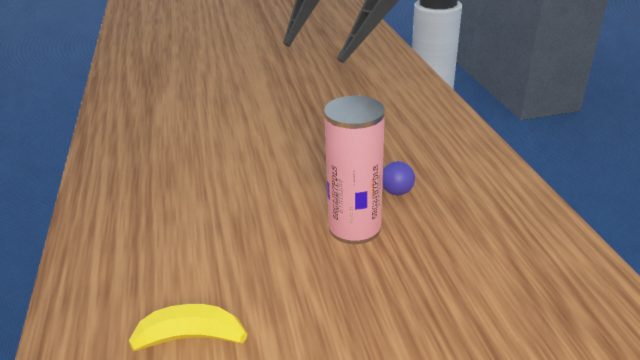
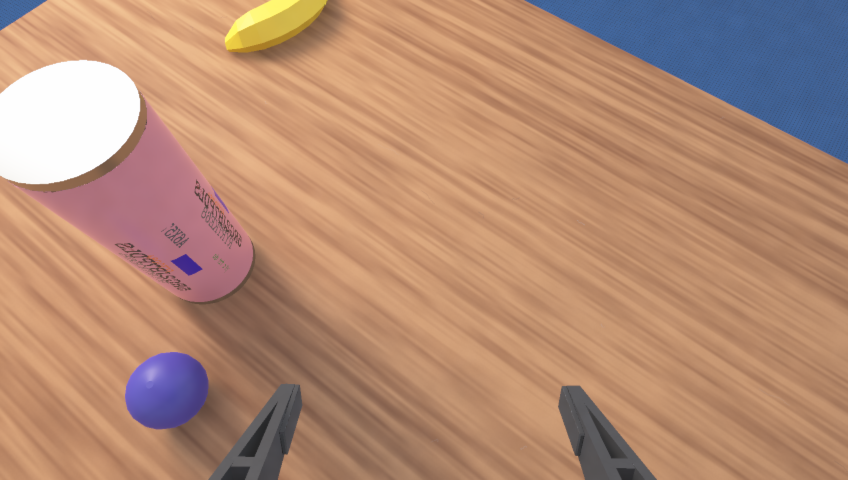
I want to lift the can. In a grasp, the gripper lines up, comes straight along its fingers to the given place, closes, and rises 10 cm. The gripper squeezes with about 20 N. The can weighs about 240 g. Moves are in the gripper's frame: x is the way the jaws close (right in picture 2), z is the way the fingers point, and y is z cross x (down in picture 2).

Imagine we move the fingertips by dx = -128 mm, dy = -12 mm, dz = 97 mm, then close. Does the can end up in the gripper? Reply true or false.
true
